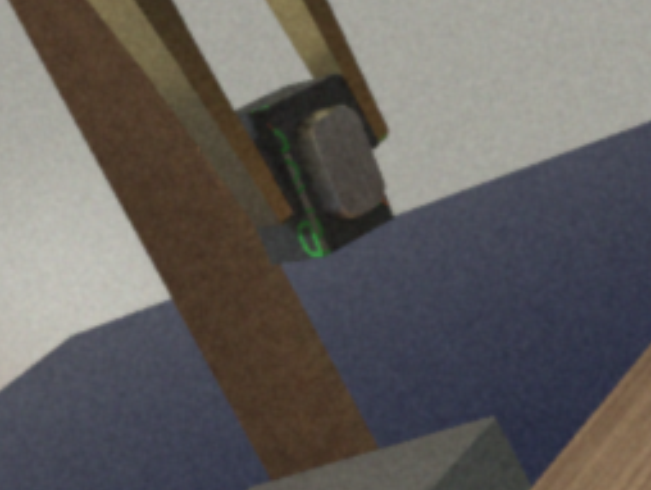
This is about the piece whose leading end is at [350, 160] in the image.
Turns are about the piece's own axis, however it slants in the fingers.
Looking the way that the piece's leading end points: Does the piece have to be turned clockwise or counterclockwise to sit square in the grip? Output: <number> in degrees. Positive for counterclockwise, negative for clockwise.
-10
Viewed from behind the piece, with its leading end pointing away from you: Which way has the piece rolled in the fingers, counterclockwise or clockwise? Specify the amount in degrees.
counterclockwise, 10°
